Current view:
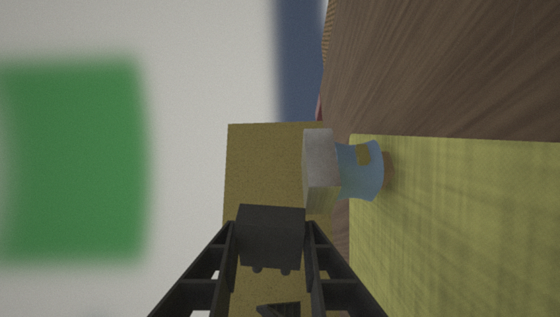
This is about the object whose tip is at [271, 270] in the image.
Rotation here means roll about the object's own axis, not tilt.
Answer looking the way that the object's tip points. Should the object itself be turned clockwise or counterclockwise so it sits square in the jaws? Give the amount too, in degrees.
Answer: Counterclockwise, 5 degrees
